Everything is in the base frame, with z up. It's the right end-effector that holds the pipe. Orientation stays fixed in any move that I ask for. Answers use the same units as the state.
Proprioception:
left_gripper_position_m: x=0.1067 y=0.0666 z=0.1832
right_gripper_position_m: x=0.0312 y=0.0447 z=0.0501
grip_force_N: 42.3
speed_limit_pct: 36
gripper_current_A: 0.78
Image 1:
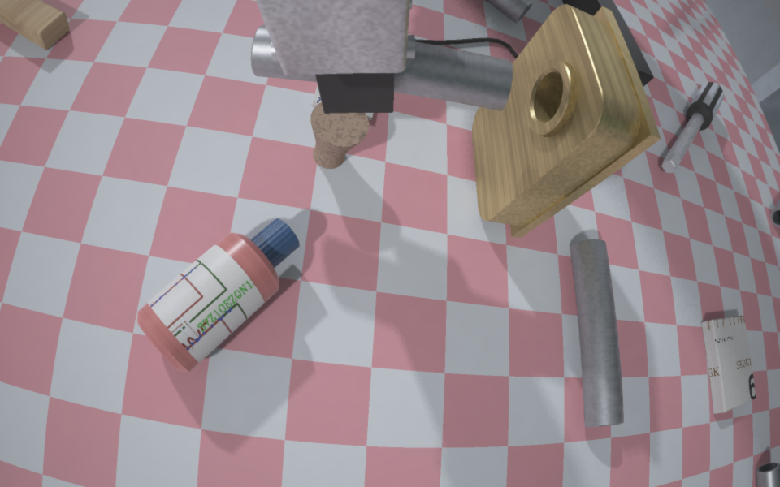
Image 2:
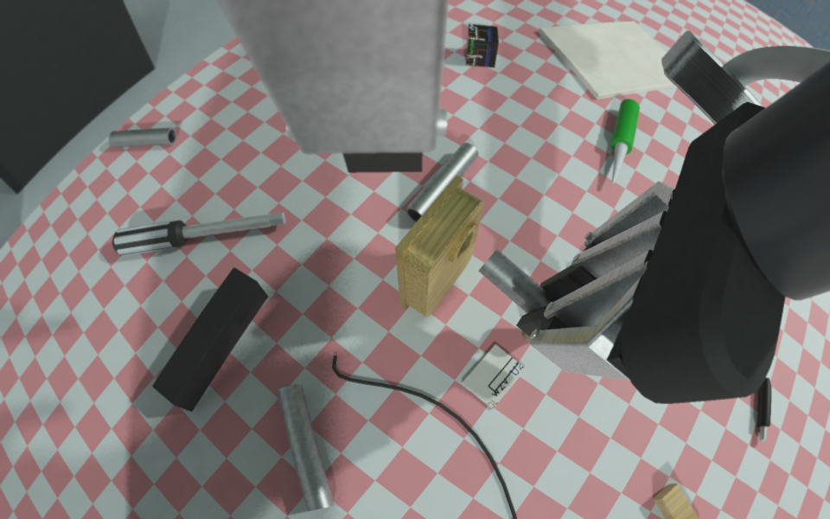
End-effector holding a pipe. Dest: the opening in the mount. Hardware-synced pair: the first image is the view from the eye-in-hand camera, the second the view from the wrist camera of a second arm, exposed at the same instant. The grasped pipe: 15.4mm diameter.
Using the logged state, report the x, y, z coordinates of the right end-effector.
x=0.0312 y=0.0447 z=0.0501
